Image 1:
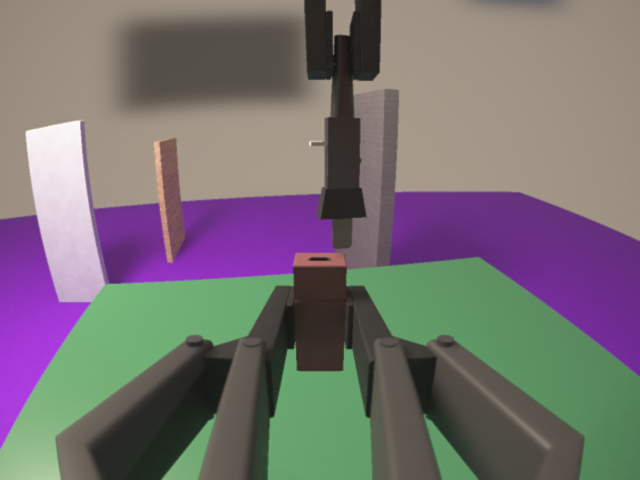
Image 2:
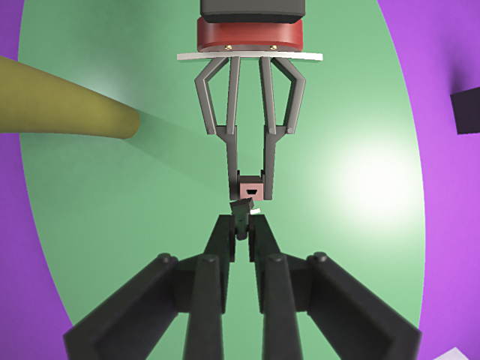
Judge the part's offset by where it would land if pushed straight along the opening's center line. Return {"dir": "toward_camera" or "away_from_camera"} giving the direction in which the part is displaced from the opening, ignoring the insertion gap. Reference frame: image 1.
{"dir": "away_from_camera"}
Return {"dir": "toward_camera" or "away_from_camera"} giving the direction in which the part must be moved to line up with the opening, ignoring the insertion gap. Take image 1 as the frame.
{"dir": "toward_camera"}
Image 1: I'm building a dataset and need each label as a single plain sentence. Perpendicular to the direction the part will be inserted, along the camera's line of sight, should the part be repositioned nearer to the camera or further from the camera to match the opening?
It should be repositioned nearer to the camera.
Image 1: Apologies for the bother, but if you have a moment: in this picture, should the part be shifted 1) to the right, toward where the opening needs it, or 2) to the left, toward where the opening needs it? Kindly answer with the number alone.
2
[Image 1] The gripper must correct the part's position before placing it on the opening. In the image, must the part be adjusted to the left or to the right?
To the left
